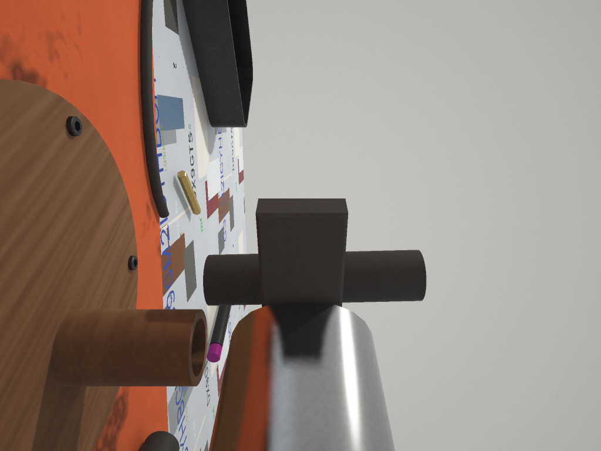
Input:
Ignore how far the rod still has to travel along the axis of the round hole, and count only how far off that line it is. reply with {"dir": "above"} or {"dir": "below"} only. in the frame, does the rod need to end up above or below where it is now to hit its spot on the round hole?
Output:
{"dir": "below"}
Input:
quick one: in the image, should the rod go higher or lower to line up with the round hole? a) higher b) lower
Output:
b
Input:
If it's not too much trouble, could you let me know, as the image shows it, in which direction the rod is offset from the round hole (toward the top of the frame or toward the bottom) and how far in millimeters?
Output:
Toward the top of the frame, 22.9 mm
